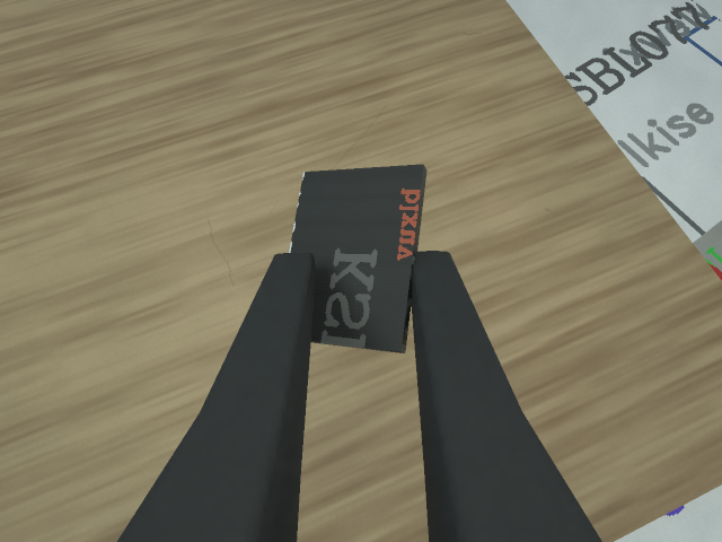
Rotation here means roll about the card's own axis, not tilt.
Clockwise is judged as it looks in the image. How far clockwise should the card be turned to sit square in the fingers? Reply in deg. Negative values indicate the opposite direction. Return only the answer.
+23
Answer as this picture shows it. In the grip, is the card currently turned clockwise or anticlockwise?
anticlockwise
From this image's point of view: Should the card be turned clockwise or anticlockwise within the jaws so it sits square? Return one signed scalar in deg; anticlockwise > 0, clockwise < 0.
-23
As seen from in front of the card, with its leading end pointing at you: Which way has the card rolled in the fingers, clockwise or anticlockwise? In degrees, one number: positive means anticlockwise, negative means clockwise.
-23
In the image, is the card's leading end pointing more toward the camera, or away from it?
away
